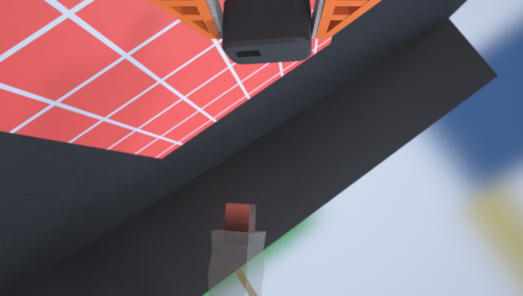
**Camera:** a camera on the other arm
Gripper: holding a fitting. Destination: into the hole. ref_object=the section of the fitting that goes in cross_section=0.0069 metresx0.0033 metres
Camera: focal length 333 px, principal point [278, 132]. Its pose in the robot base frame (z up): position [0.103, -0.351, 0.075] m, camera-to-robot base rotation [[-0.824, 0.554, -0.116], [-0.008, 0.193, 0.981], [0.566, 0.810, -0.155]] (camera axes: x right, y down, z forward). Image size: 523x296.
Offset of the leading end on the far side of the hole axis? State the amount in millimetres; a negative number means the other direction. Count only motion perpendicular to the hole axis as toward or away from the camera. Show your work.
Leading end at [241, 203], hole at [248, 53]
Gap along the axis ≈ 45.9 mm
Pushed straight in, it lands at [245, 37]
Its miss has a component of 16.5 px closer to the camera
Scale that way ≈ 1.5 px/mm
Offset = 16.5 / 1.5 = 11.0 mm
Answer: -11.0

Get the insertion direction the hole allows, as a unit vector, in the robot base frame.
[-0.57, 0.00, -0.82]

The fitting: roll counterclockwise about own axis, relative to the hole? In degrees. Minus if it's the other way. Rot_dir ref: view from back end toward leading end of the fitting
14

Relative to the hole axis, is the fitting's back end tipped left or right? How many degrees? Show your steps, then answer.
Leading end at [241, 203]
20 mm back along its center line: [235, 288]
If it were straight, that would be at [238, 288]
The difference has a component of 2.9 px left
At about 4.15 px/mm, that's 2.9 / 4.15 = 0.7 mm
Its back end leans asin(0.7 / 20) = 2° that way, so its leading end points right
Answer: 2° left

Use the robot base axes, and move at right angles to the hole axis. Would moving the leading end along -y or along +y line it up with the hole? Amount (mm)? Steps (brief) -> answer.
Move right ≈ 0.8 mm, along [-0.82, 0.10, 0.57]
Move farther from the camera ≈ 11.0 mm, along [0.08, 1.00, -0.05]
y: 0.8 × 0.1 + 11.0 × 1.0 = 11.1 mm
Answer: 11.1 mm +y

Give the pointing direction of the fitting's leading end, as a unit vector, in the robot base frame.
[-0.60, 0.01, -0.80]

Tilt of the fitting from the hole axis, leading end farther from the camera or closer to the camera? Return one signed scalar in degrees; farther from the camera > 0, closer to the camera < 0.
0

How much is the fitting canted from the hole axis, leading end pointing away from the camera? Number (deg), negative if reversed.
0

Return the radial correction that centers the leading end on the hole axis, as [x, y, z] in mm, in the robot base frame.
[0.2, 11.0, -0.1]

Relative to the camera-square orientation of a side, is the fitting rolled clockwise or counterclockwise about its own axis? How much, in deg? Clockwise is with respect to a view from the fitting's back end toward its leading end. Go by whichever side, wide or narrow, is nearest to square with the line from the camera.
30° counterclockwise
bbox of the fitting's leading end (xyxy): [226, 203, 256, 204]
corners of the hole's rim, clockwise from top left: [234, 51], [258, 50], [261, 55], [237, 57]
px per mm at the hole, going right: 3.2
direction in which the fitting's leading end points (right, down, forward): [0.04, -0.98, 0.21]
